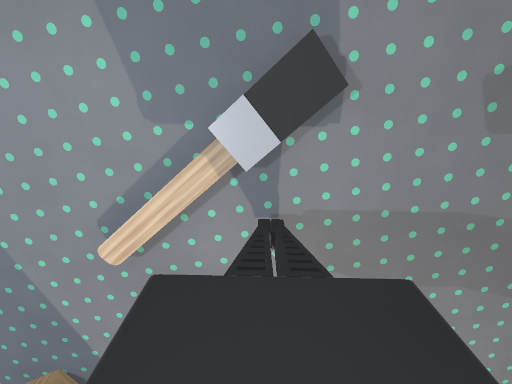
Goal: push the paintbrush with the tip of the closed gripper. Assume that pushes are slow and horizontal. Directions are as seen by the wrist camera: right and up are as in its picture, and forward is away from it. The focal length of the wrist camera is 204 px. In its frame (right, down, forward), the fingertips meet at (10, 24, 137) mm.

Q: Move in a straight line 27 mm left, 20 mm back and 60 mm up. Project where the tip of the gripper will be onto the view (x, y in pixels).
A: (226, 129)

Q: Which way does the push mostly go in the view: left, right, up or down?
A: up

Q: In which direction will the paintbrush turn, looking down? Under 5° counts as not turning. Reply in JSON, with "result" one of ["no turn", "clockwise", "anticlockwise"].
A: {"result": "anticlockwise"}
